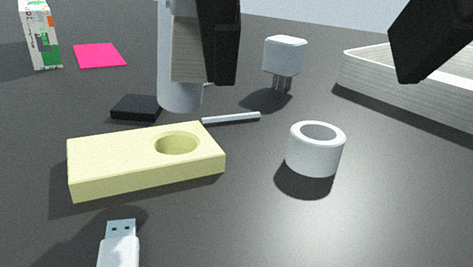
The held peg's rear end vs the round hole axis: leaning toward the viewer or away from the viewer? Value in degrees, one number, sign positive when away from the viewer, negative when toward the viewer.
-13

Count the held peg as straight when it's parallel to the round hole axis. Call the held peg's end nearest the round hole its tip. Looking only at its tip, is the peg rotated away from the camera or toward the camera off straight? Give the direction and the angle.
Away from the camera, 13°

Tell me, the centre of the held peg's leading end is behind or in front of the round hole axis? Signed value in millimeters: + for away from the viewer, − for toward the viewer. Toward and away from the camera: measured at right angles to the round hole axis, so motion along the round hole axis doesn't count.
-7.7

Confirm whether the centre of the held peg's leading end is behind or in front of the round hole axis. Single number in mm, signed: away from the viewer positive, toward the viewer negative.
-7.7

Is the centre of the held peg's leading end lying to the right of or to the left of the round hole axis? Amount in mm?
right, 3.0 mm

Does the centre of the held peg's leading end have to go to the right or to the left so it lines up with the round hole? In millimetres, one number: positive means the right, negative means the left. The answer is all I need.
-3.0

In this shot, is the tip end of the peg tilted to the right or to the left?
It's tilted to the left.

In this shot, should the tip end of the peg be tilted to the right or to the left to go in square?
It should be tilted to the right.
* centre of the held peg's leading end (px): [179, 99]
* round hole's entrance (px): [175, 141]
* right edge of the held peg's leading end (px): [201, 100]
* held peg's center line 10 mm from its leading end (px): [180, 82]
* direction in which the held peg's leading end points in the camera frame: [-0.14, 0.70, 0.70]

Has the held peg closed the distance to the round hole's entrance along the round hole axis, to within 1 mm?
no
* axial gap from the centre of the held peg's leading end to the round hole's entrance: 29.6 mm
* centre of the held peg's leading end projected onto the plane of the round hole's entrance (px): [180, 148]
